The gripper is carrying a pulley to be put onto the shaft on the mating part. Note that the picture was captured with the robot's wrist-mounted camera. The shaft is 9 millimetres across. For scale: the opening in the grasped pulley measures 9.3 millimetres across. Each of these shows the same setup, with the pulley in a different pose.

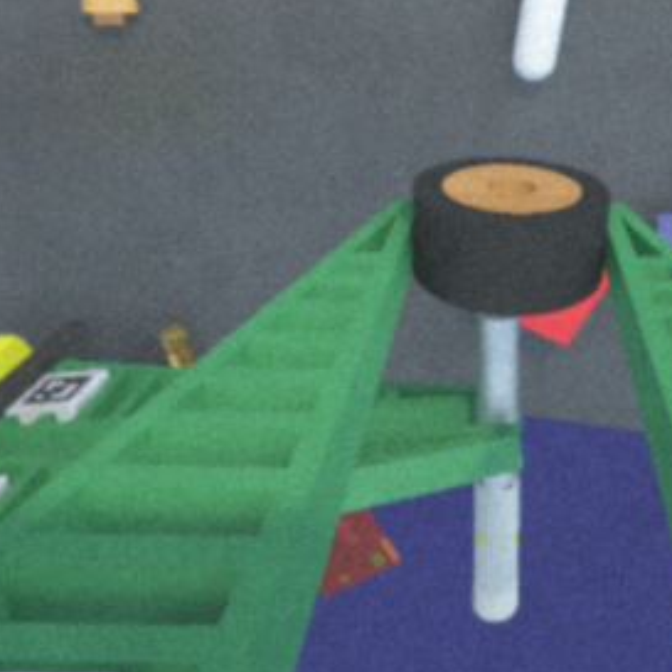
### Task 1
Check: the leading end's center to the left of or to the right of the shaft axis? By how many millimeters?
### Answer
2 mm right
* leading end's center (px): [507, 271]
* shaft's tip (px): [499, 311]
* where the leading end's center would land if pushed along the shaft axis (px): [506, 336]

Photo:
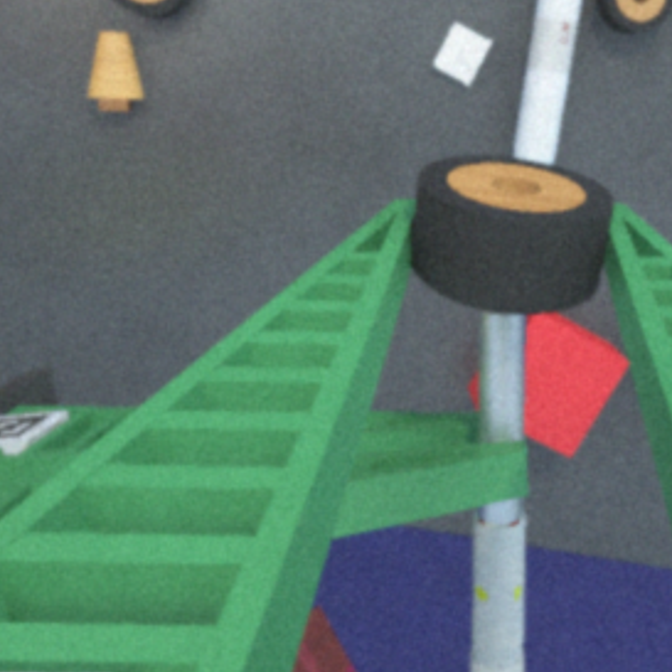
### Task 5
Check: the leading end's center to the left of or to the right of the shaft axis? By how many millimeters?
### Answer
0 mm
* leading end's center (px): [504, 270]
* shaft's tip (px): [503, 309]
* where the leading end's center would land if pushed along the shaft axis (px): [503, 309]

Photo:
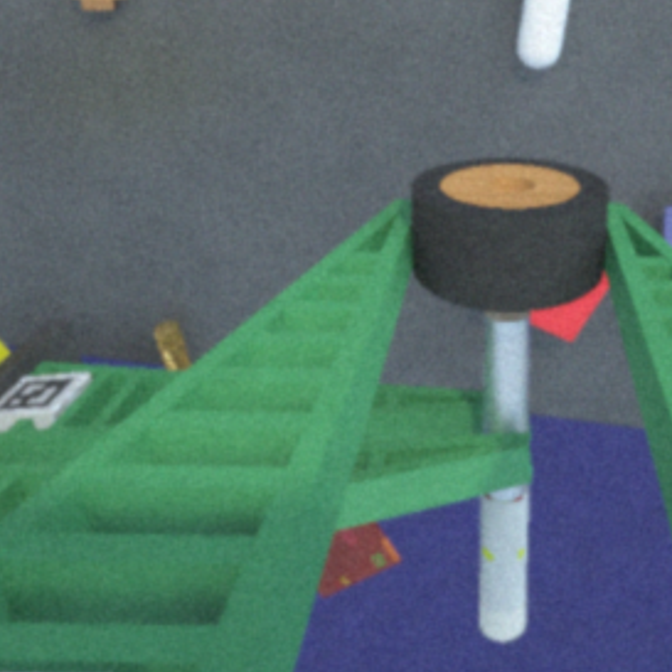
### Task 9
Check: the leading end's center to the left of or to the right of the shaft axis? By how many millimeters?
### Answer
0 mm
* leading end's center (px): [508, 270]
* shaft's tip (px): [507, 311]
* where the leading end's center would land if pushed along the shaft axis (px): [507, 311]
